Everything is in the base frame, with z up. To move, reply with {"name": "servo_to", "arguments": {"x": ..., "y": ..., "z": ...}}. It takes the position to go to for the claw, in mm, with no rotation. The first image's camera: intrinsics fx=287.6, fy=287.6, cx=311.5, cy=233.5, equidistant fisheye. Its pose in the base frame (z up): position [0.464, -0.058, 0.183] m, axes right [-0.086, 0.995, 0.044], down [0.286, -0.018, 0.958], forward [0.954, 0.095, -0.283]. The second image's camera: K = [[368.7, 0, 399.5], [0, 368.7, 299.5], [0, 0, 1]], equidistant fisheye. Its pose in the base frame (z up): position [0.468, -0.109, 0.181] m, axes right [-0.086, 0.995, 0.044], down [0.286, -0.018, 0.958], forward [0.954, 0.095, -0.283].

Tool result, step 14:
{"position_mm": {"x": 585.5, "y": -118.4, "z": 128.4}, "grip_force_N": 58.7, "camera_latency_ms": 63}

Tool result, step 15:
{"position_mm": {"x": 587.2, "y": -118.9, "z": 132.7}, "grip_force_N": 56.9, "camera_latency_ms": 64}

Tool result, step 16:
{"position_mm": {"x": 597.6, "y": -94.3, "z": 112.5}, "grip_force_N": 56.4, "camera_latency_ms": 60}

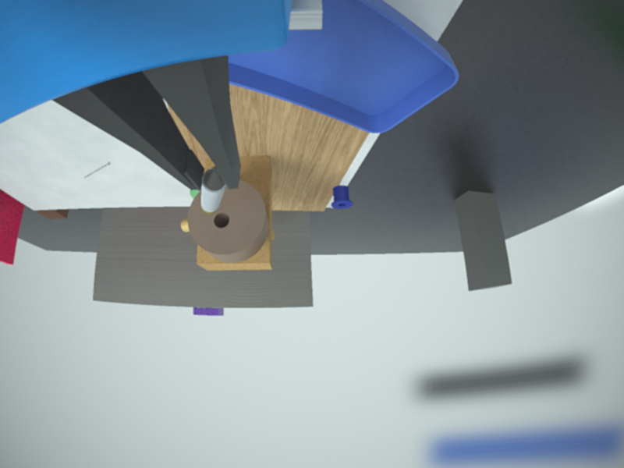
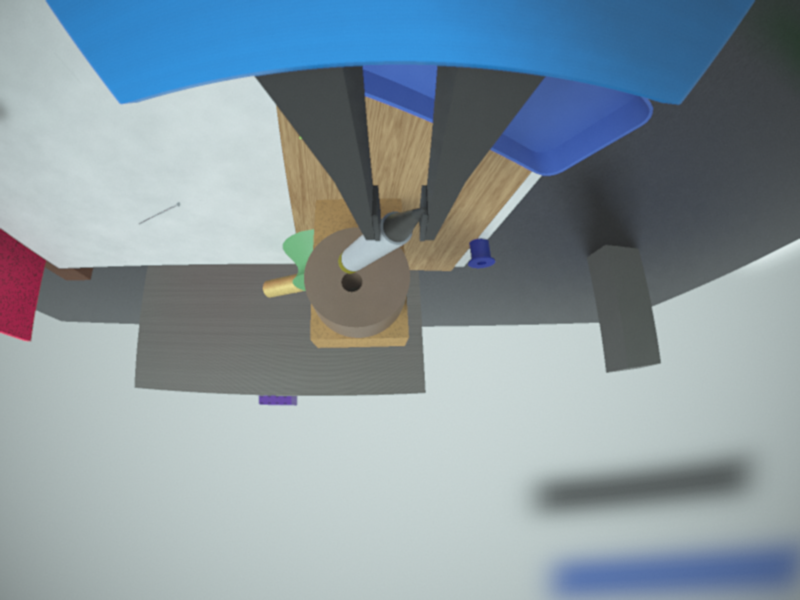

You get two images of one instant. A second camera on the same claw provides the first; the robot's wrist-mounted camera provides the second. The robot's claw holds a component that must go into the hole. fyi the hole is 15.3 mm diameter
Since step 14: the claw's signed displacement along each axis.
{"x": 12.1, "y": 24.1, "z": -15.9}
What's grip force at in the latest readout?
56.4 N
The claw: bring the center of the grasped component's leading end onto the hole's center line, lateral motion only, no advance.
{"name": "servo_to", "arguments": {"x": 597.6, "y": -95.2, "z": 109.2}}
